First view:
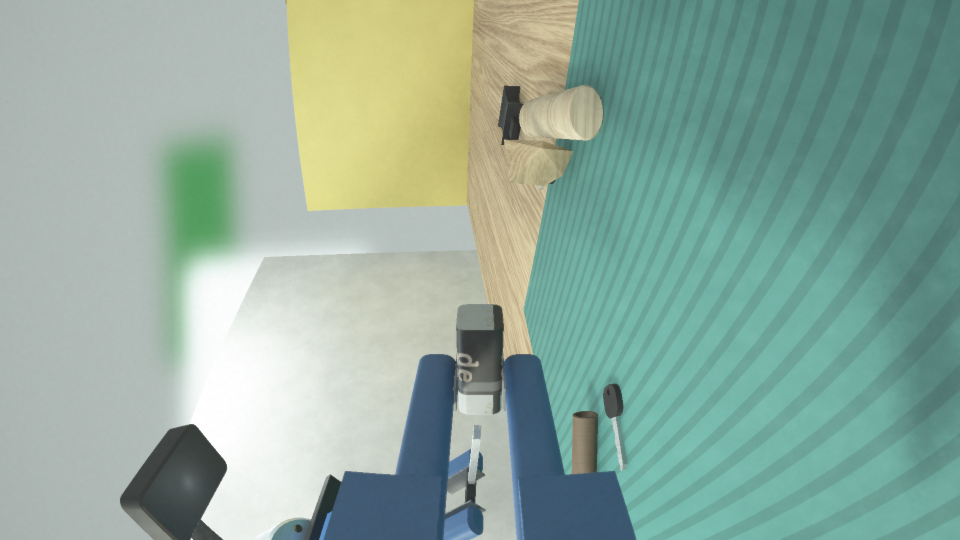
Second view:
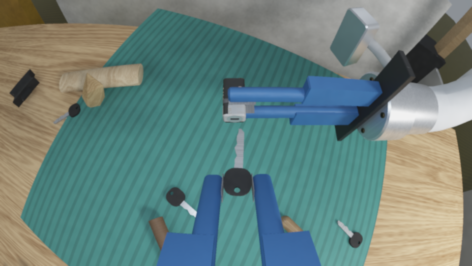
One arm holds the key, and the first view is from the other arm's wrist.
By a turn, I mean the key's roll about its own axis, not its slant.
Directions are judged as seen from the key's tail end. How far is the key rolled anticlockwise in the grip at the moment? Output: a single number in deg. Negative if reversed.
0

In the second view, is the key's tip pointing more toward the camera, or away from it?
away
